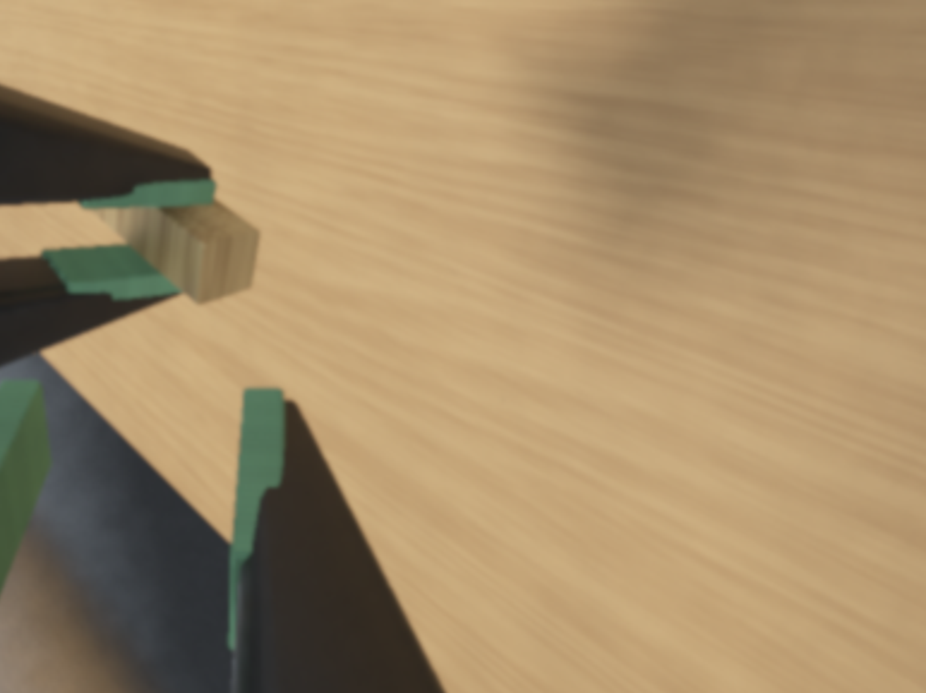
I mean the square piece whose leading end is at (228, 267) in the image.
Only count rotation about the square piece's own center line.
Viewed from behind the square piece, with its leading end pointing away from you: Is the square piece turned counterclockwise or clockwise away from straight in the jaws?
Clockwise
